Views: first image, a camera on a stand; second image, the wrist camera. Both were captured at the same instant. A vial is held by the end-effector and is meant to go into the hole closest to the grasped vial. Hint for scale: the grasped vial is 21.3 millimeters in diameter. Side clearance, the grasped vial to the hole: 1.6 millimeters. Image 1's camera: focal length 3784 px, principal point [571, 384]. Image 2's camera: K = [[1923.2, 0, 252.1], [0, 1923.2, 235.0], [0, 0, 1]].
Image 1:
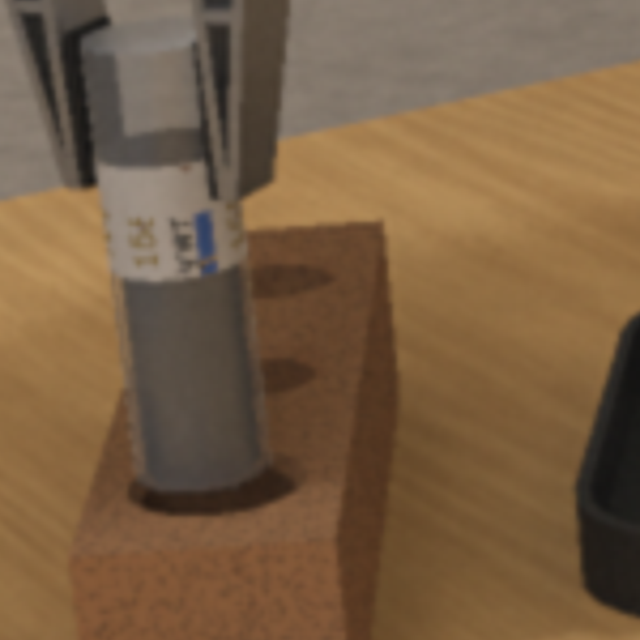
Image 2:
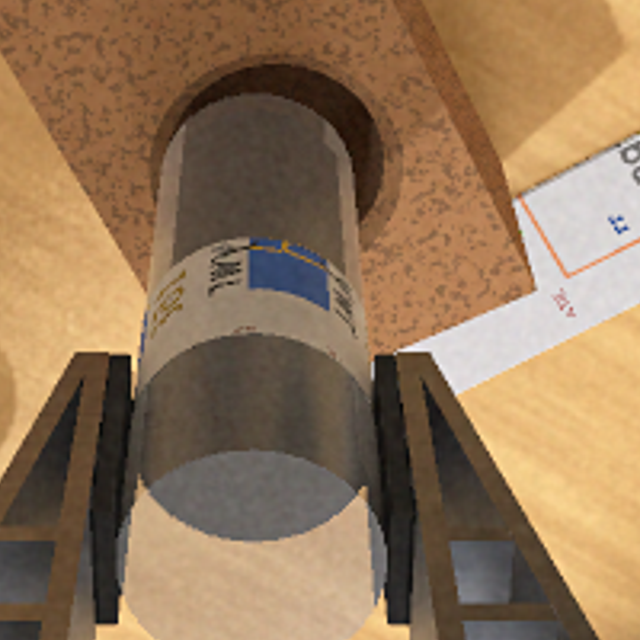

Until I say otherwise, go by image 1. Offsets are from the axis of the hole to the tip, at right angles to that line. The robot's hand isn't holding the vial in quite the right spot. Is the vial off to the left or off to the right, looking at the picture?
It's off to the left.

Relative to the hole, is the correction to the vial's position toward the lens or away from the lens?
Toward the lens

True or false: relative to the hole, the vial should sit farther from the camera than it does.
False
